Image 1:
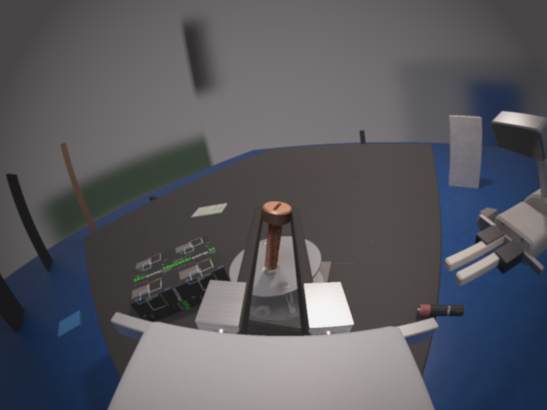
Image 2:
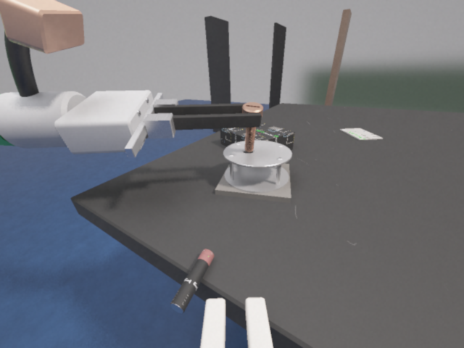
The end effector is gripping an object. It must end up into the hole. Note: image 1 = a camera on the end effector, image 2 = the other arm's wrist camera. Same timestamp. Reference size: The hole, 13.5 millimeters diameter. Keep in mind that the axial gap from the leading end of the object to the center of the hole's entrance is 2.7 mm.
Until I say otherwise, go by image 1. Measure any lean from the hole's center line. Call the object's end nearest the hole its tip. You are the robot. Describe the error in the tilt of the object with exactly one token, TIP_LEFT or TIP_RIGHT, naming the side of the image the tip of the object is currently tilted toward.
TIP_LEFT
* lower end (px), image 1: [271, 266]
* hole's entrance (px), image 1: [270, 269]
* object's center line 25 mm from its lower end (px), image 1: [273, 243]
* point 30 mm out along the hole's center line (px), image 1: [263, 242]
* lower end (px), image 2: [249, 149]
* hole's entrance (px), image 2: [248, 150]
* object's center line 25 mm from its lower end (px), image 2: [250, 132]
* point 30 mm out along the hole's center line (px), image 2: [248, 128]
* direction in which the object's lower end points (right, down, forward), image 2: [-0.01, 0.70, 0.71]
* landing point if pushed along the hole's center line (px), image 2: [248, 151]
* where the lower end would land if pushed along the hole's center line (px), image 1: [271, 268]

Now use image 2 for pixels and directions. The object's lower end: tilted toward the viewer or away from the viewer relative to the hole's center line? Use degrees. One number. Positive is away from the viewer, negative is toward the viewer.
16.5

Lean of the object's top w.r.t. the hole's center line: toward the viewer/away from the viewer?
toward
